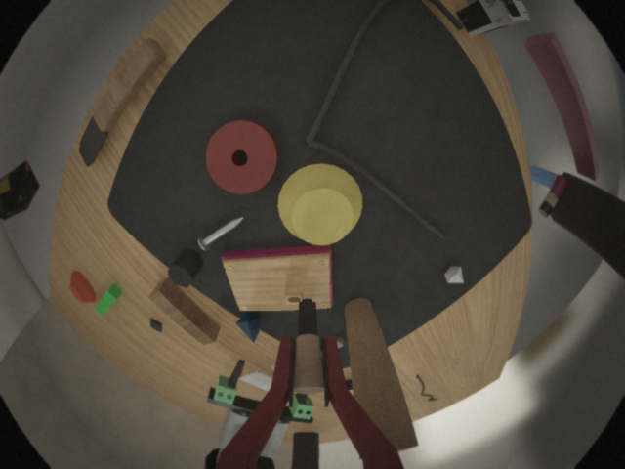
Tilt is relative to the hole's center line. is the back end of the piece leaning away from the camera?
yes

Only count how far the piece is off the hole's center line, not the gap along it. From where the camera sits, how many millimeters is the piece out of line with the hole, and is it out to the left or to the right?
8 mm, to the right

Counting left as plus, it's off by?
-8 mm

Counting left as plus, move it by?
8 mm
